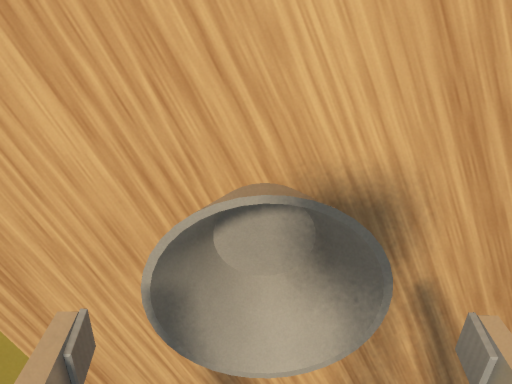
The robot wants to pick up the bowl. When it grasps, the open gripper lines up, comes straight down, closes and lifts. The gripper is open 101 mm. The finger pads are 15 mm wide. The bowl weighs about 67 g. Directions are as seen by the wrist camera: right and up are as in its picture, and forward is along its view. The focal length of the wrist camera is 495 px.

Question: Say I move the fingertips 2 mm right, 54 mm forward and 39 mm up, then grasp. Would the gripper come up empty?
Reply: Yes

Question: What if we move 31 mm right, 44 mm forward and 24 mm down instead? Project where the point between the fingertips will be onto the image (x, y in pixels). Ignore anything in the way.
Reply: (358, 361)

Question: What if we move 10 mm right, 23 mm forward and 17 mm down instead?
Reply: (304, 360)

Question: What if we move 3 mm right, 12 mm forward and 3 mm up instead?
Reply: (287, 308)

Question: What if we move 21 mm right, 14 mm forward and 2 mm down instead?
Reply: (344, 322)

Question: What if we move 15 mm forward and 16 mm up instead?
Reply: (276, 261)
